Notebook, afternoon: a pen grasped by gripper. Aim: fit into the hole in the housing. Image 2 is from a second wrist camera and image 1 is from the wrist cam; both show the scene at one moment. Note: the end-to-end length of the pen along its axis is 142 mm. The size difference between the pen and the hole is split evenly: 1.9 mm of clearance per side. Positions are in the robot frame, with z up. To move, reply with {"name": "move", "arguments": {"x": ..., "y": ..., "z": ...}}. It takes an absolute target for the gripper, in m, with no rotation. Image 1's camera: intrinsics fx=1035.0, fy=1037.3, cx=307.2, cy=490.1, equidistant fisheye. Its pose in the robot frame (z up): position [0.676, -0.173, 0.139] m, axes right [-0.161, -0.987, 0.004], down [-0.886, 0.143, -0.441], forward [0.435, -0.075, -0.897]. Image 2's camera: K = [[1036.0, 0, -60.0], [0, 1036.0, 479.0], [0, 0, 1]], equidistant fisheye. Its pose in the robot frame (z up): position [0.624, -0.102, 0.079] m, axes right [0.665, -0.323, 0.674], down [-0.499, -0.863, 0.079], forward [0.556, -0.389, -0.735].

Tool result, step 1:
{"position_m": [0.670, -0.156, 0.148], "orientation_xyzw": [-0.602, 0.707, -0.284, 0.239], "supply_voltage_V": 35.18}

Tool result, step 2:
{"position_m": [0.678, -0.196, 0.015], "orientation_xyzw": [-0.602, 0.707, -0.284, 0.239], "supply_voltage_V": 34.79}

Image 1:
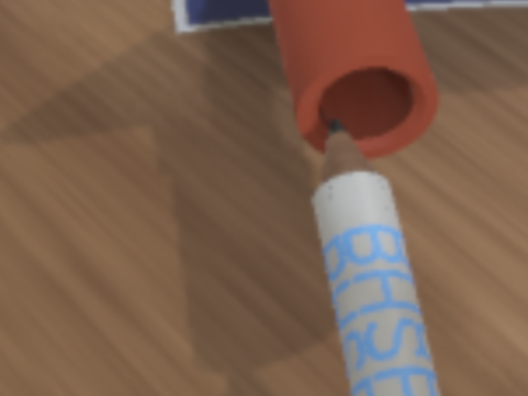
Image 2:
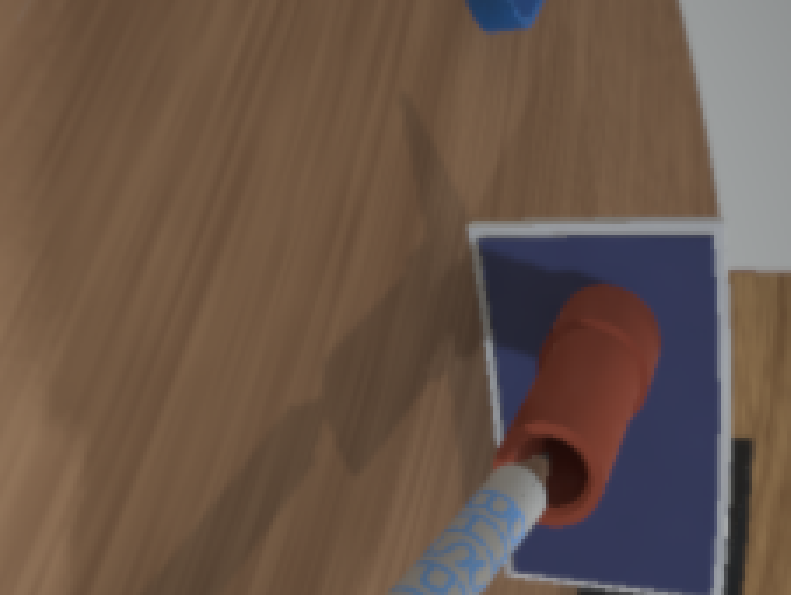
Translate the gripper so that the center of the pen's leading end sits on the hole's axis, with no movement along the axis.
{"name": "move", "arguments": {"x": 0.678, "y": -0.201, "z": 0.014}}
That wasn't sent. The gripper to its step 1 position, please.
{"name": "move", "arguments": {"x": 0.670, "y": -0.156, "z": 0.148}}
